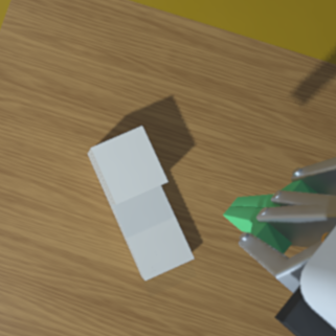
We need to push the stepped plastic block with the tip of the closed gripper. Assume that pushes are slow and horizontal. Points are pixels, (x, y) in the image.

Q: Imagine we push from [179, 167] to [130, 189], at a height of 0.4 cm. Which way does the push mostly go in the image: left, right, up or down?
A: left

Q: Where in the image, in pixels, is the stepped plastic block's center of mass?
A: [133, 188]

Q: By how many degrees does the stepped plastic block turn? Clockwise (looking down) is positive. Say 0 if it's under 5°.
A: 0
